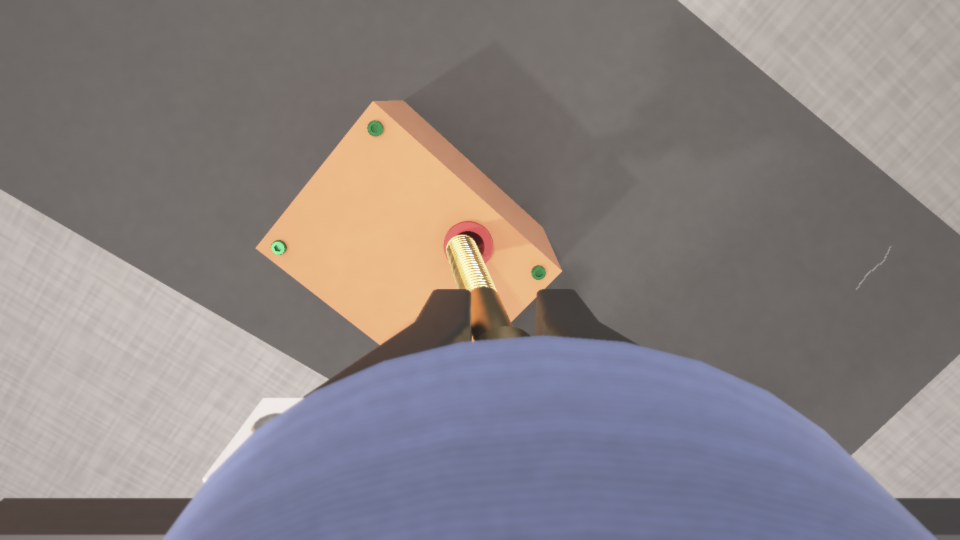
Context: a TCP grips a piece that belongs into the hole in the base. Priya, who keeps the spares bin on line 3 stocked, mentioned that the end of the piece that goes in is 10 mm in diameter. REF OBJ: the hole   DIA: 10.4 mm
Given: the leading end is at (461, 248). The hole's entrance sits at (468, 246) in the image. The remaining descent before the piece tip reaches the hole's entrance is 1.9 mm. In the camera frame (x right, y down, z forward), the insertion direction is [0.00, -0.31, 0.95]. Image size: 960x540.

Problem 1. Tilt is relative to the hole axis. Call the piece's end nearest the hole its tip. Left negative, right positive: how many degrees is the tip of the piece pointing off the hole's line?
-12°
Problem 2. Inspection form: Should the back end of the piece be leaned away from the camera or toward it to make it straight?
The back end should be leaned 7° toward the camera.
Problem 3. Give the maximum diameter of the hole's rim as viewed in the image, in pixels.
33 px
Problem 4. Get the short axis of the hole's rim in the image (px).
31 px
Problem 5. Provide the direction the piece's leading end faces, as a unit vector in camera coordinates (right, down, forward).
[-0.19, -0.44, 0.88]
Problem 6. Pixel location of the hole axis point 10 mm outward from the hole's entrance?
(467, 255)
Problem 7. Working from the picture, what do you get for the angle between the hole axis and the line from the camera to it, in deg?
15°
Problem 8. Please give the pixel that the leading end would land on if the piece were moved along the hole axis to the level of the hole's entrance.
(461, 246)
